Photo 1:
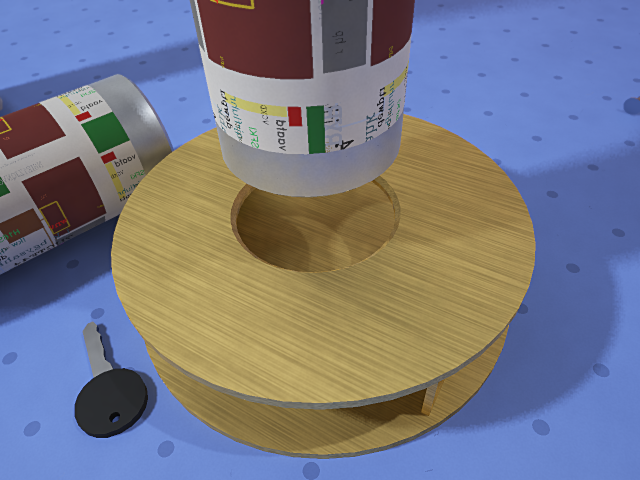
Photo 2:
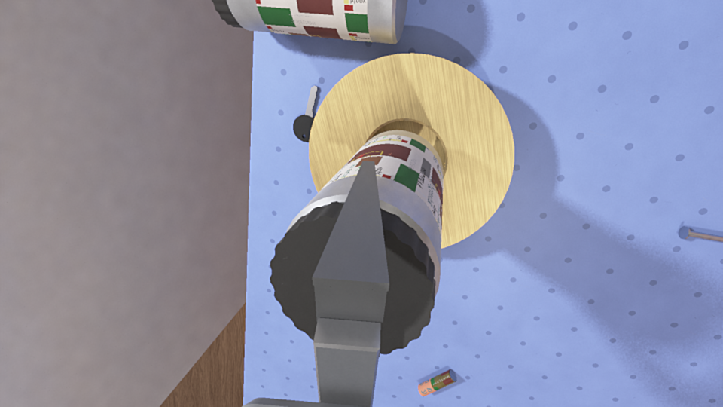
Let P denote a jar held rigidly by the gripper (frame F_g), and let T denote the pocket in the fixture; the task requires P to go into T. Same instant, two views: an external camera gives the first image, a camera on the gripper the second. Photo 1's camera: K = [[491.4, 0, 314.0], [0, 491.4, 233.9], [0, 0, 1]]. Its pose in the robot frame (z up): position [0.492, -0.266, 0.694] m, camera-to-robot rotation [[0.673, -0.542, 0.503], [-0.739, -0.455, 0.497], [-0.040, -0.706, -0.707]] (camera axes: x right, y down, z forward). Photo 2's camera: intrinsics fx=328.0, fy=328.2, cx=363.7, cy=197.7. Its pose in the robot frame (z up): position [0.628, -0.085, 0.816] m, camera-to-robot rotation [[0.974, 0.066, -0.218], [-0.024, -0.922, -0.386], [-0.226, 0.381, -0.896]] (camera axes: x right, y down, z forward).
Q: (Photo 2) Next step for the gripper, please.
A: It's lined up and straight, so guide it straight in.
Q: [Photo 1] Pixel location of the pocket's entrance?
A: (315, 208)
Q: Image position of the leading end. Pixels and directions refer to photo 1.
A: (310, 143)
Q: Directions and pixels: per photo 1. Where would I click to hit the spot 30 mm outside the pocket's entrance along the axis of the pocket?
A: (311, 147)
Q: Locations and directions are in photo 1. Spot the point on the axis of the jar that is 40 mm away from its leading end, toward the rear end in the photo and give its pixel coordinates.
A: (304, 33)
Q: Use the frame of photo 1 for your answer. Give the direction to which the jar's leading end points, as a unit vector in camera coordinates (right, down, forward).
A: [0.04, 0.71, 0.71]
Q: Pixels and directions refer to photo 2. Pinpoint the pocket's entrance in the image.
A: (403, 161)
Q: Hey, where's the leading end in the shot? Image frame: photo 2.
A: (397, 173)
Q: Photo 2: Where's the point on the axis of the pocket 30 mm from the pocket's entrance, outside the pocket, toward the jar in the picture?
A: (398, 173)
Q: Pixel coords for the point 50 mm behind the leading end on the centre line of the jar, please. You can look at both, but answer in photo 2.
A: (386, 200)
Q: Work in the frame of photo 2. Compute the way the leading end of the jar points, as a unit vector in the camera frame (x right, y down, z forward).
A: [0.23, -0.38, 0.90]
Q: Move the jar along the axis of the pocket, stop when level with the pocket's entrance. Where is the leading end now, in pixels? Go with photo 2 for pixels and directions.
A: (403, 161)
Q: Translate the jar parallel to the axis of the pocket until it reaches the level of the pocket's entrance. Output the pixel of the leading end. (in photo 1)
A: (314, 208)
